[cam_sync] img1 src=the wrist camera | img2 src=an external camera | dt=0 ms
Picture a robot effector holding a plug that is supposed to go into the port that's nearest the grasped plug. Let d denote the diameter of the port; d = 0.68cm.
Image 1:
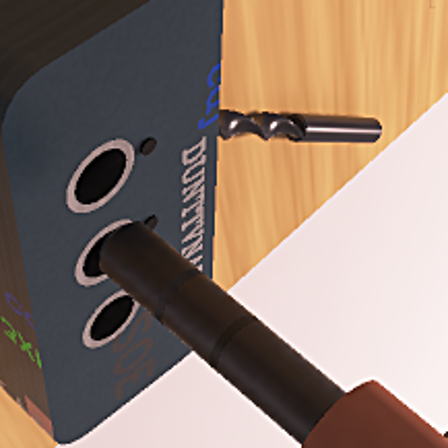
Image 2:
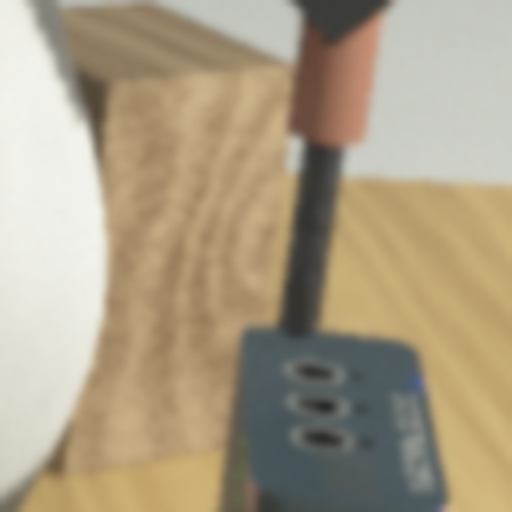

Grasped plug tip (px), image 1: (117, 242)
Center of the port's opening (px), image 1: (100, 176)
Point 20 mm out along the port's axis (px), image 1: (238, 298)
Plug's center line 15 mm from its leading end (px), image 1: (222, 332)
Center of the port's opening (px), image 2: (314, 372)
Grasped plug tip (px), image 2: (297, 334)
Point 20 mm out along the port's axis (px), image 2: (332, 244)
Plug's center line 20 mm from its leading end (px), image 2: (316, 201)
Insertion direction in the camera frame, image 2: [-0.10, 0.94, 0.33]
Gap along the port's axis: 6.3 mm
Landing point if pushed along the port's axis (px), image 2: (291, 374)
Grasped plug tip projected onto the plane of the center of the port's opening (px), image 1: (75, 204)
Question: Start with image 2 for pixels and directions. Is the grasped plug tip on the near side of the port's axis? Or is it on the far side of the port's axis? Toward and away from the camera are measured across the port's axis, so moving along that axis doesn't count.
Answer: Near side
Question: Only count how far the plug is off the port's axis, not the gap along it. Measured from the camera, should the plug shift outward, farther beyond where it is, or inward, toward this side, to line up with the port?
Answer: Outward
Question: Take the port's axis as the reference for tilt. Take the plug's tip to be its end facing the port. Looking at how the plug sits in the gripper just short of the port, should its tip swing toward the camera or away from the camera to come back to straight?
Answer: Its tip should swing 3° away from the camera.
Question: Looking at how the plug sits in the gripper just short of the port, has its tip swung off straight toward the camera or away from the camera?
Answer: Its tip has swung 3° toward the camera.
